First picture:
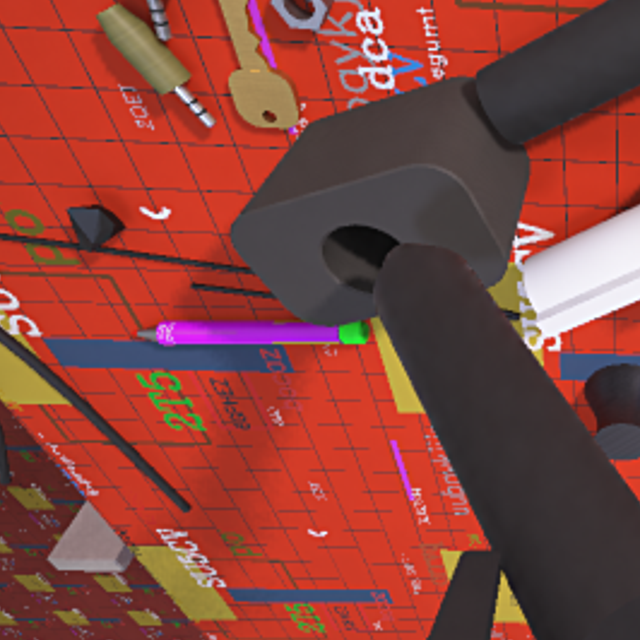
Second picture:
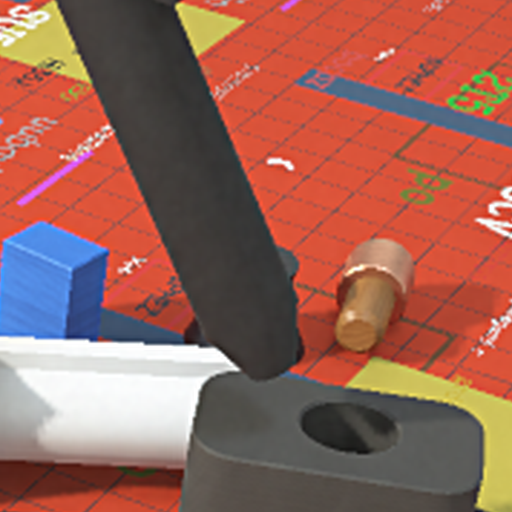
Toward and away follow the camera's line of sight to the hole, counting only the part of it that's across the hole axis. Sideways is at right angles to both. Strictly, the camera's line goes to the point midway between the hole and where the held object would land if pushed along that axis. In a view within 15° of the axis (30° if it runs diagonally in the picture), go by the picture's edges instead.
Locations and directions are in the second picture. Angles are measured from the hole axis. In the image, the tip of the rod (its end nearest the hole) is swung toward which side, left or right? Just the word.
right
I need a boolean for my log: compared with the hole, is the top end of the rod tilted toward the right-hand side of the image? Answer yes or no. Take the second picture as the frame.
no
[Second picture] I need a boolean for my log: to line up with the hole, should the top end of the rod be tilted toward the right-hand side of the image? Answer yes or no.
yes
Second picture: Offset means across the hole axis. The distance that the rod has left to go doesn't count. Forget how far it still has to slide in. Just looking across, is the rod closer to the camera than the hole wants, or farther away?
closer
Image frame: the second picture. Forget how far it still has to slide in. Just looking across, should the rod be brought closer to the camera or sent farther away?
farther away
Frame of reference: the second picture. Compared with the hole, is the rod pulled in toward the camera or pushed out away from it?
Pulled in
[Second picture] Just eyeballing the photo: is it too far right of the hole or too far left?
It's too far left.
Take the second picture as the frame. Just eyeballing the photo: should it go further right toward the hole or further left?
It should go further right.
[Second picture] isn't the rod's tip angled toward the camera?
yes
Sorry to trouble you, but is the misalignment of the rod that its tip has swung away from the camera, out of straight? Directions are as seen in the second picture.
No
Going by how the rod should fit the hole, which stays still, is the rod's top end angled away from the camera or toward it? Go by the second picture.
The top end is angled 4 degrees away from the camera.
